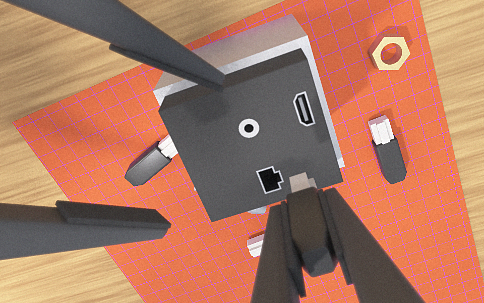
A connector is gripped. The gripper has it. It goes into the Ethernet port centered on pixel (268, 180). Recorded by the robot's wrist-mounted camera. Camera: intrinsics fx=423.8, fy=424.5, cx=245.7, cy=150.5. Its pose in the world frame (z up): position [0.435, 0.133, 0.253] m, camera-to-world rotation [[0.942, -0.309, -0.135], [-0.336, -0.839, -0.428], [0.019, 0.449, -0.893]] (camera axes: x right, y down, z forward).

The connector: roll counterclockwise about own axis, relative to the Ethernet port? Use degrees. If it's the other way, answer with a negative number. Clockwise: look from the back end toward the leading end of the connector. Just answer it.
1

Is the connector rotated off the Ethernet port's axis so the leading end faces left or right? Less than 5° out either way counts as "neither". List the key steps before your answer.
Leading end at [301, 186]
30 mm back along its center line: [311, 229]
If it were straight, that would be at [313, 233]
The difference has a component of 2.0 px left
At about 3.02 px/mm, that's 2.0 / 3.02 = 0.7 mm
Its back end leans asin(0.7 / 30) = 1° that way, so its leading end points right
Answer: neither

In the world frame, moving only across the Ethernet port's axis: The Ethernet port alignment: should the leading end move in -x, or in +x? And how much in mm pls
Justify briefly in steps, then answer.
Move right ≈ -13.3 mm, along [0.99, -0.14, 0.00]
Move away from the camera ≈ 10.9 mm, along [-0.14, -0.99, 0.00]
x: -13.3 × 0.99 + 10.9 × -0.14 = -14.7 mm
Answer: 14.7 mm -x

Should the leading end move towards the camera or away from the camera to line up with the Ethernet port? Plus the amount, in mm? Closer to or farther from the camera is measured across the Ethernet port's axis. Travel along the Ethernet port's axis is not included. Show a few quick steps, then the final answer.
Leading end at [301, 186], Ethernet port at [268, 180]
Gap along the axis ≈ 27.9 mm
Pushed straight in, it lands at [293, 154]
Its miss has a component of 20.4 px towards the camera
Scale that way ≈ 1.88 px/mm
Offset = 20.4 / 1.88 = 10.9 mm
Answer: 10.9 mm away

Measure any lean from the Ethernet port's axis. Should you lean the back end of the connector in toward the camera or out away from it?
away

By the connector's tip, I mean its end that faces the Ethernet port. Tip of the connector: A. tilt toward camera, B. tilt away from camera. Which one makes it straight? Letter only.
A

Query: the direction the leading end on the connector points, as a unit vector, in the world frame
[0.01, -0.07, -1.00]

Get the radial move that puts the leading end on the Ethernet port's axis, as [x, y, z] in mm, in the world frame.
[-14.7, -8.9, 0.0]

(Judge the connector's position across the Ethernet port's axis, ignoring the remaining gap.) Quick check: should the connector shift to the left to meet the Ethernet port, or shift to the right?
It should shift to the left.

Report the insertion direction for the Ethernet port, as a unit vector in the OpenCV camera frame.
[-0.02, -0.45, 0.89]

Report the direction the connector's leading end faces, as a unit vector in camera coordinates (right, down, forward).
[0.02, -0.39, 0.92]

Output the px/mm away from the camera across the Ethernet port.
1.8
